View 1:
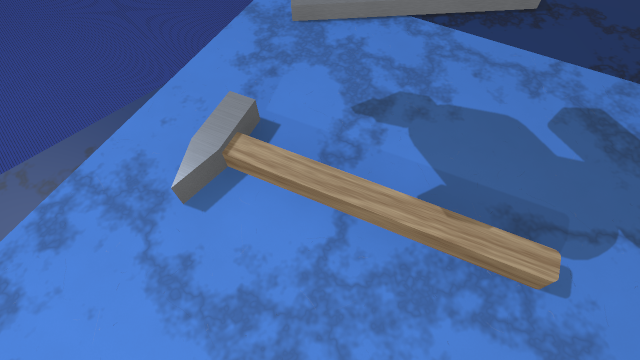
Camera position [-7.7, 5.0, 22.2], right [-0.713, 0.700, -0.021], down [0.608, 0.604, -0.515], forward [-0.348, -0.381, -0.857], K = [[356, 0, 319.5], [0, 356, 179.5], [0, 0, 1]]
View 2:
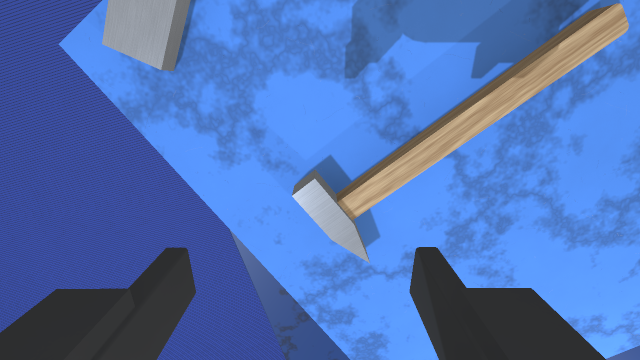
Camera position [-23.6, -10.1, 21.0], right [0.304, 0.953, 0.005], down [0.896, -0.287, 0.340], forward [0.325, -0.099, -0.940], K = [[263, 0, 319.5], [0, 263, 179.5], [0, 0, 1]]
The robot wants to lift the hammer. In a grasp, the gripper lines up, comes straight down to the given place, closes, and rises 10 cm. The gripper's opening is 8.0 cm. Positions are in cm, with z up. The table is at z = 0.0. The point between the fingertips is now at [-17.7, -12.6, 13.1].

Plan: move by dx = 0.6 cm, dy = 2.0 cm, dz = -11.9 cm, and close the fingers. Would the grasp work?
No

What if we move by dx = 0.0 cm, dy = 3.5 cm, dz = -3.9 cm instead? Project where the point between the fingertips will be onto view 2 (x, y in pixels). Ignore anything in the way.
[374, 199]

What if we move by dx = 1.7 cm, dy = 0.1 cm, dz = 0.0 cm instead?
[318, 302]

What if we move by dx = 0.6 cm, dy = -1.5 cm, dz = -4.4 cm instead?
[285, 230]

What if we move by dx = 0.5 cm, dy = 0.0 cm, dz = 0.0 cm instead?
[306, 279]

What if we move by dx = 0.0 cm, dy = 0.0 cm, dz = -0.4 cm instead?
[303, 263]

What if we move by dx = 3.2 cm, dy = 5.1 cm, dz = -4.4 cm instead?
[414, 237]

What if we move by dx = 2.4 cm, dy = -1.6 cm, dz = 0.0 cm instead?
[282, 325]

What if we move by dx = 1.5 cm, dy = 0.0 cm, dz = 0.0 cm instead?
[314, 299]
